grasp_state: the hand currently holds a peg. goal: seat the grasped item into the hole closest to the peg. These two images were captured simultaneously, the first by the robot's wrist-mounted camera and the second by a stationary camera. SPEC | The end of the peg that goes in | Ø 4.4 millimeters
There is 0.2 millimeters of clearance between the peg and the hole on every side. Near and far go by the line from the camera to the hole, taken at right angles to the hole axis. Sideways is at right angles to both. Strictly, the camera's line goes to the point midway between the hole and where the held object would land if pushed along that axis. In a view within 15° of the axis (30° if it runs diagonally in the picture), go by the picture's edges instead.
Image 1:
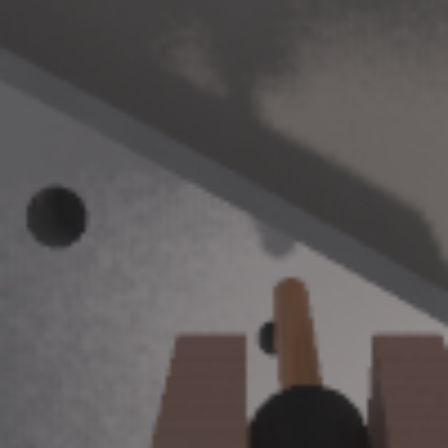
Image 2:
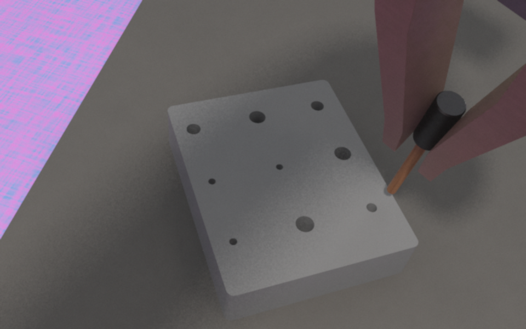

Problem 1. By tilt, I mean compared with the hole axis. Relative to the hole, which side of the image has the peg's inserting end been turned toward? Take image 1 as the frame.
Left
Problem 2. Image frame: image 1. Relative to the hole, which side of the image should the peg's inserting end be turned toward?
Right
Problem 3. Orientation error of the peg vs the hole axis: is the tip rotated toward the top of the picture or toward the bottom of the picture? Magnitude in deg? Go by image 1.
6 degrees up
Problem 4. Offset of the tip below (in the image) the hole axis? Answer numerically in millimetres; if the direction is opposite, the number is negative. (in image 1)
-8
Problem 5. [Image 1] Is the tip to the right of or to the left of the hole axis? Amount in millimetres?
3 mm right
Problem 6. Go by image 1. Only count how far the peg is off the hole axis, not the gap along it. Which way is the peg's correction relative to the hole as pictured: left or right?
Left
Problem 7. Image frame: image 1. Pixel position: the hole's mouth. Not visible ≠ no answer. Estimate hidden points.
(276, 338)
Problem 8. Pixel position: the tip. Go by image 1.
(290, 293)
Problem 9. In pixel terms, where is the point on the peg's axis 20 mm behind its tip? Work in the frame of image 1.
(296, 350)
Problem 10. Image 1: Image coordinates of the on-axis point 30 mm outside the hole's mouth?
(246, 402)
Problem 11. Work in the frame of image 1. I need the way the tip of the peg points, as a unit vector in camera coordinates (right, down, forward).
[-0.02, -0.41, 0.91]
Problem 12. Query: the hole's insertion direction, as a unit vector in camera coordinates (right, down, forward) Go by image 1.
[0.11, -0.30, 0.95]
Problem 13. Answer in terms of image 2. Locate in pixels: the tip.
(391, 190)
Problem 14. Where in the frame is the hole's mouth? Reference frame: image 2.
(371, 207)
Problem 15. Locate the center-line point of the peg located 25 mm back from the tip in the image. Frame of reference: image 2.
(410, 162)
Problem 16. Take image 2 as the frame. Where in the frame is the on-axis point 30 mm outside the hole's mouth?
(389, 166)
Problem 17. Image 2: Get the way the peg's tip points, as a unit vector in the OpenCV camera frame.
[-0.11, 0.48, 0.87]
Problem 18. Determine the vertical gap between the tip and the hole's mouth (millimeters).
9
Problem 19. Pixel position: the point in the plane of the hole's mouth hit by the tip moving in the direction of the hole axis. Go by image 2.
(386, 201)
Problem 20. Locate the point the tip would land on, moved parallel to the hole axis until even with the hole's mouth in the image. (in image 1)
(296, 280)
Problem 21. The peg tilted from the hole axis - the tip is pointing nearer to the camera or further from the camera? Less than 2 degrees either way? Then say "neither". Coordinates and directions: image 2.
further
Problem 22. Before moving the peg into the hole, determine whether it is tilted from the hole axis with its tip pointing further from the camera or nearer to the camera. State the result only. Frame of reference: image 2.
further
